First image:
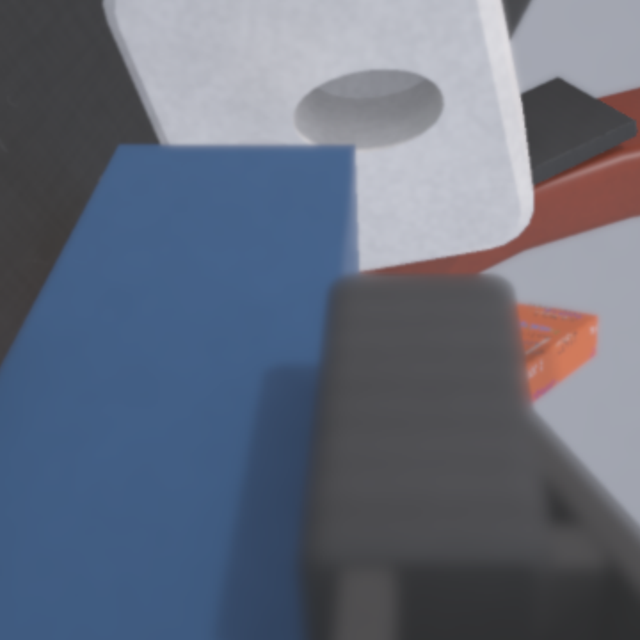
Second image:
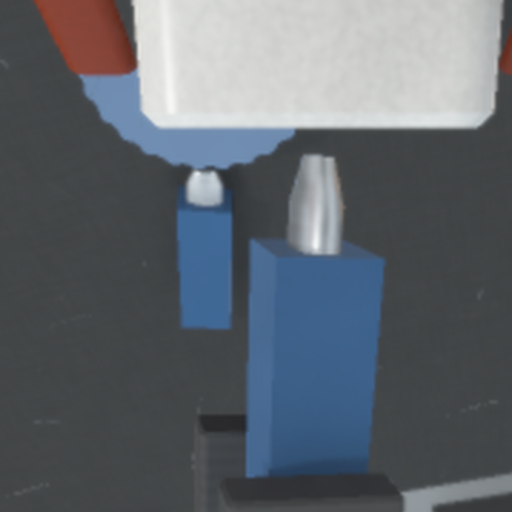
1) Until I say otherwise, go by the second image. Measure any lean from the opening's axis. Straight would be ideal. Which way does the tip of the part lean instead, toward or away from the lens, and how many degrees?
Away from the lens, 2.4°
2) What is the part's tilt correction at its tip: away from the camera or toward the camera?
The tip needs 2.4° toward the camera.
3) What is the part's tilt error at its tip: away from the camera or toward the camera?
The tip is off by 2.4° away from the camera.
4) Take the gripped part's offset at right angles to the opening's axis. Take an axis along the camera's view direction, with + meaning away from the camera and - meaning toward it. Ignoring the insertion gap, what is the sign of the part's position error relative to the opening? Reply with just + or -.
+
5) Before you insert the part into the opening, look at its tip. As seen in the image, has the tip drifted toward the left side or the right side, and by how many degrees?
The right side, 3.0 degrees
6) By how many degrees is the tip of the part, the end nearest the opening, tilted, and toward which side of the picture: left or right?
3.0° to the right
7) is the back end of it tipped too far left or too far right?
left
